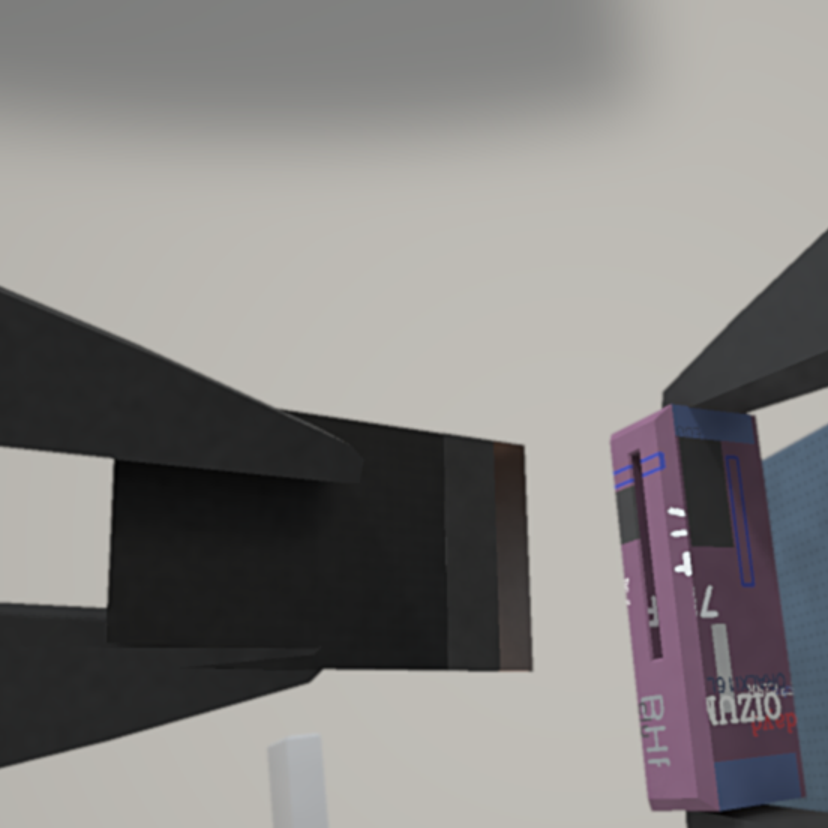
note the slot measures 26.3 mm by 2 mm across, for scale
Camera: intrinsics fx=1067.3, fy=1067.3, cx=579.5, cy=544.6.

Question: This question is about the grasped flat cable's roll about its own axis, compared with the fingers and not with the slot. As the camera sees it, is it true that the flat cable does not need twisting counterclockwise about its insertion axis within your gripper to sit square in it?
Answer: Yes
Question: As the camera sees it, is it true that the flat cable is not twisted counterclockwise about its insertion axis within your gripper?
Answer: No
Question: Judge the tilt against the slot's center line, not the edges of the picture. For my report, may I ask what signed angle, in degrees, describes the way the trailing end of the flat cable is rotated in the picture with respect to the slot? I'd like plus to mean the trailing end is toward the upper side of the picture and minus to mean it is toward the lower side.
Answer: +3°
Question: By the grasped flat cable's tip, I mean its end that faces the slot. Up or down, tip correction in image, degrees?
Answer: Up 3°
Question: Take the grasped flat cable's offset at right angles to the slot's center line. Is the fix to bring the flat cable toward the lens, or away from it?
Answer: Away from the lens, 7.0 mm.
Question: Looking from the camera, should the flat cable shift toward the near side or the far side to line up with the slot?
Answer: Far side
